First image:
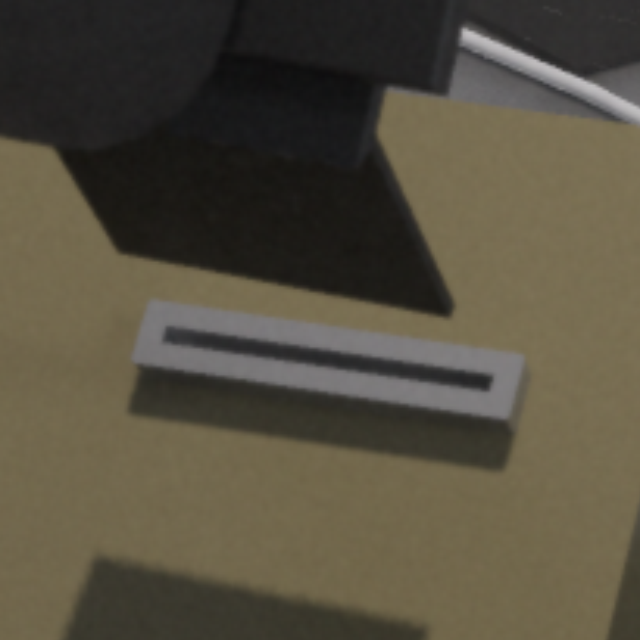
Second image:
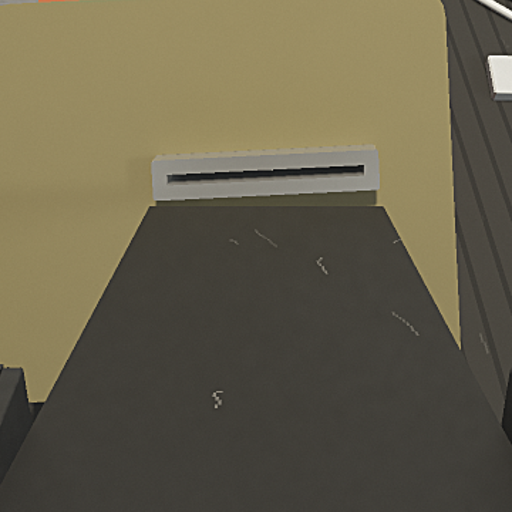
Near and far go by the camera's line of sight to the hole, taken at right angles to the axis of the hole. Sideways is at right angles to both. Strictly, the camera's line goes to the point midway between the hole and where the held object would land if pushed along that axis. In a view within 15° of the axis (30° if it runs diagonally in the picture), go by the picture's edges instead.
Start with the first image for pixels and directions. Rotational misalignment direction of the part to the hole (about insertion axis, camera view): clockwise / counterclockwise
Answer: clockwise
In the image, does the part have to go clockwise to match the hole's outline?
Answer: No.
